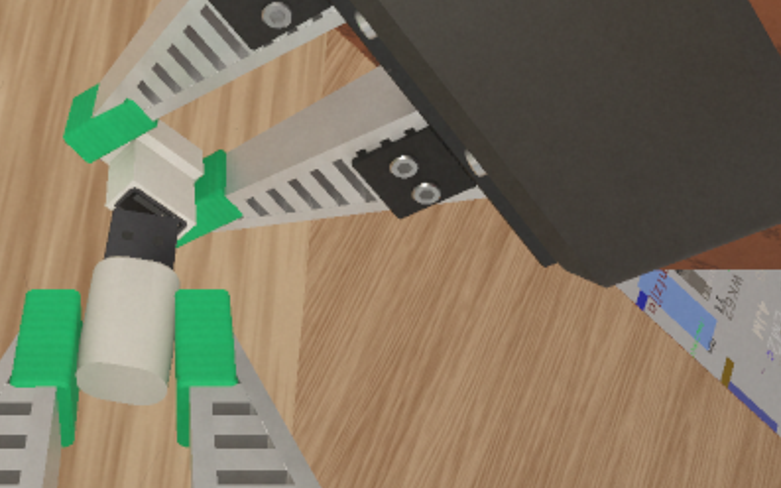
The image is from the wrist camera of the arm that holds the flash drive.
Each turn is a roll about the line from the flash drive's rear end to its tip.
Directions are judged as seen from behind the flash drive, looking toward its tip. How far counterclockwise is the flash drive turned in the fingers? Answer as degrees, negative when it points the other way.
-7

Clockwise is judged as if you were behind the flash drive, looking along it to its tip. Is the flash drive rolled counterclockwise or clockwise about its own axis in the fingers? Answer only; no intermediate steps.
Clockwise

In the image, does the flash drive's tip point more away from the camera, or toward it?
Away

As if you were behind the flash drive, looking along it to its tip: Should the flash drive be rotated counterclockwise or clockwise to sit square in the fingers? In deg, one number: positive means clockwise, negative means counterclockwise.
-7
